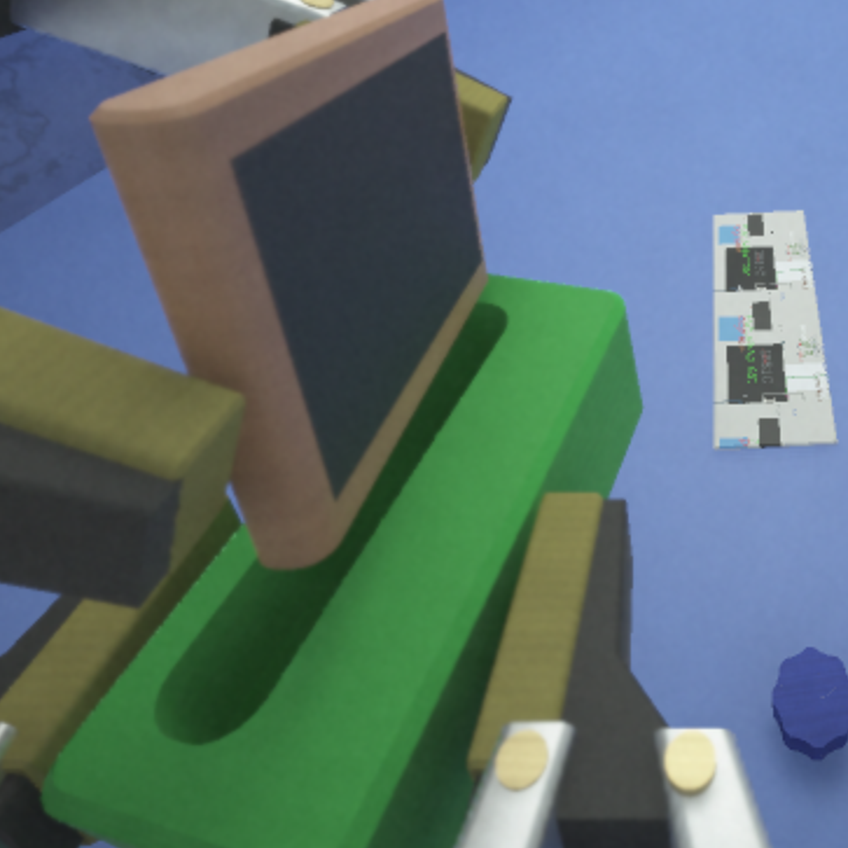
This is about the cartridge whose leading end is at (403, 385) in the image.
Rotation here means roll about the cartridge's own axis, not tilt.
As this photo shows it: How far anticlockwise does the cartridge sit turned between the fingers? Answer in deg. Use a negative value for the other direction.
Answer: +4.5

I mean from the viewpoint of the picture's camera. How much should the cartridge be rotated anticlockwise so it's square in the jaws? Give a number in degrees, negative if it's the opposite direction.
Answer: -4.5
